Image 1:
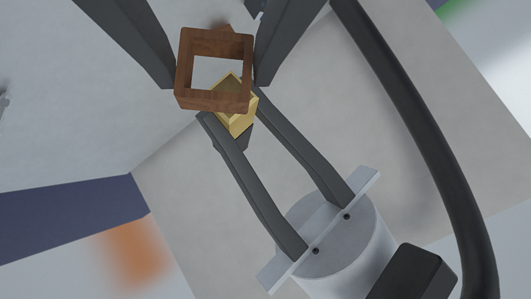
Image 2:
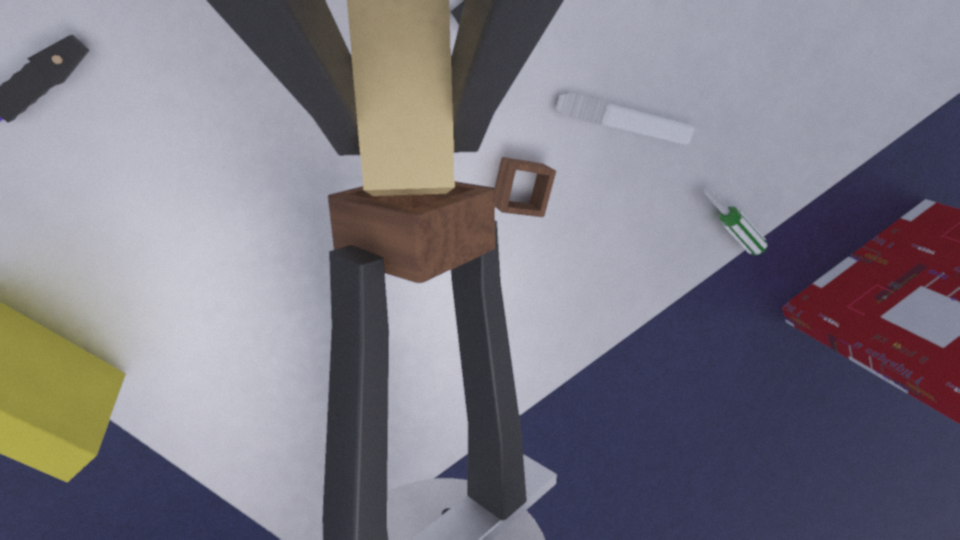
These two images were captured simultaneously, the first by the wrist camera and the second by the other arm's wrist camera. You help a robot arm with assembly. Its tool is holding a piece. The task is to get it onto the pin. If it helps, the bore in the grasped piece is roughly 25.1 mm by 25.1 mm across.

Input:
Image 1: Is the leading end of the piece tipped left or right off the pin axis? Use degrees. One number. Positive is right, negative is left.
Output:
0

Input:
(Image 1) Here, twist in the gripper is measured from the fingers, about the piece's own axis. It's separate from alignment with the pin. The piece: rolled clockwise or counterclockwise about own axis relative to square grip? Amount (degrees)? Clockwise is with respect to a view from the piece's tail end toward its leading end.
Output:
7° clockwise

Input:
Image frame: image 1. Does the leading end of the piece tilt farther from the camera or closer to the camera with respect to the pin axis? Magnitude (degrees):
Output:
0°

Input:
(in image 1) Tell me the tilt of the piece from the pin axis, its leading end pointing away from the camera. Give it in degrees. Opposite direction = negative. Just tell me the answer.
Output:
0

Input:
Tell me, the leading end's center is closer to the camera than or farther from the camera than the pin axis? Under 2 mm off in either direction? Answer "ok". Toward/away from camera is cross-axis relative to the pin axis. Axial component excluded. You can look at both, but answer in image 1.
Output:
Farther

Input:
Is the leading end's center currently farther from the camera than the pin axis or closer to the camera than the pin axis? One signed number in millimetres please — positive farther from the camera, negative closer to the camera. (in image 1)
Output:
+7.0
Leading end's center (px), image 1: (216, 80)
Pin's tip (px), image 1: (230, 95)
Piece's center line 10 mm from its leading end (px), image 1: (215, 72)
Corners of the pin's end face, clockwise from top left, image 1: (205, 94), (230, 73), (254, 96), (229, 118)
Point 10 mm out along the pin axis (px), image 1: (230, 88)
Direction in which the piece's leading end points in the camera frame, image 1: [-0.12, 0.19, 0.98]
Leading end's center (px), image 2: (413, 191)
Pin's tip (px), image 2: (410, 186)
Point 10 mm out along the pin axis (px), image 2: (412, 223)
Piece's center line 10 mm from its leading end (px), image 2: (414, 225)
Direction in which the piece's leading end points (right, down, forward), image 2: [-0.01, -0.93, -0.37]
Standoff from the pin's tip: 3.6 mm
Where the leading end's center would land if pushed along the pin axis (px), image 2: (412, 178)
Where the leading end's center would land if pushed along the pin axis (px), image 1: (217, 83)
